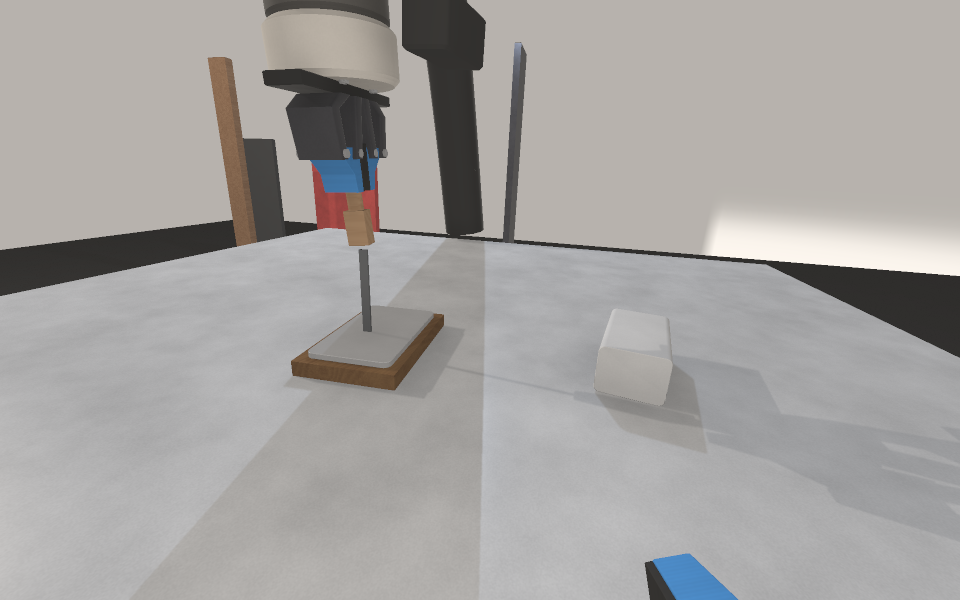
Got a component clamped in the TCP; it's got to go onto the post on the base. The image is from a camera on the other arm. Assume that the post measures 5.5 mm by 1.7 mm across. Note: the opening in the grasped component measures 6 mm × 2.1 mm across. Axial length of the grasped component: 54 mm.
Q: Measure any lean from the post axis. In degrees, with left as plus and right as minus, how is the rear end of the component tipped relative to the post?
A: +6°

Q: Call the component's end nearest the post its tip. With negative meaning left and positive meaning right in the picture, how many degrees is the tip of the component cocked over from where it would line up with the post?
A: 6°

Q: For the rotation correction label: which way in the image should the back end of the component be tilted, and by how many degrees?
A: Right, 6°
